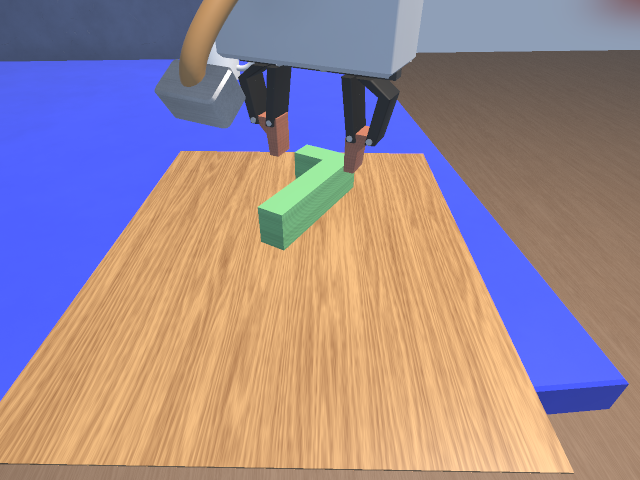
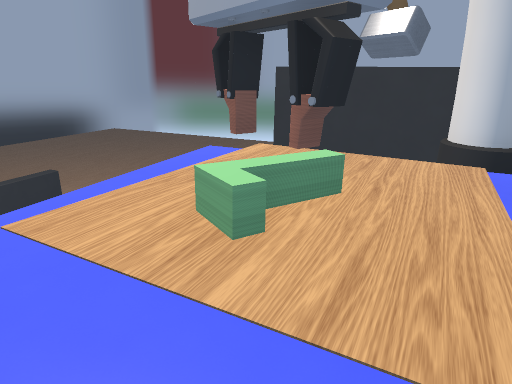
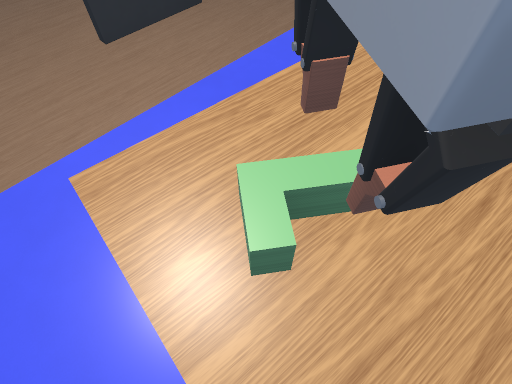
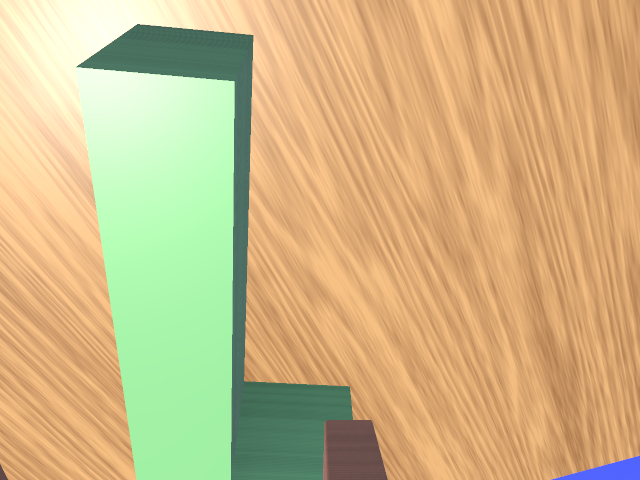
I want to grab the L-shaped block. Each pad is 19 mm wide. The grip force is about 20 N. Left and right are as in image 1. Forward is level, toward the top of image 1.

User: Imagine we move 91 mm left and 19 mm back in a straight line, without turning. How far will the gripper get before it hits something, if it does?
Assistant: All the way
